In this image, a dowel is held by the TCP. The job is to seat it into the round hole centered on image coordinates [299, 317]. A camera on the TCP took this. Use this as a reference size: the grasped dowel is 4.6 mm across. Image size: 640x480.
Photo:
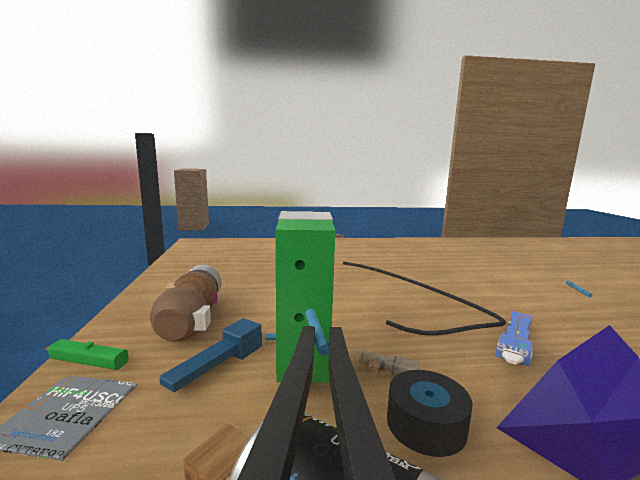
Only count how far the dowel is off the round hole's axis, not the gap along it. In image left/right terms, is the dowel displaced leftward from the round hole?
No
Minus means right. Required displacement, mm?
5 mm
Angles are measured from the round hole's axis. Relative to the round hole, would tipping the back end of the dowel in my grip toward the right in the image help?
No
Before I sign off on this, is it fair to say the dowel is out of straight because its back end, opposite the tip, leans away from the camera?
No
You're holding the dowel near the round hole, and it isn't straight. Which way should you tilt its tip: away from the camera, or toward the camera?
toward
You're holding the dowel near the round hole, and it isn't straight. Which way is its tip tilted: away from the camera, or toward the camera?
away
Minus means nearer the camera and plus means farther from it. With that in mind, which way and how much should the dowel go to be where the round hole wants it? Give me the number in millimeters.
+8 mm
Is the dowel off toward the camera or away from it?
toward
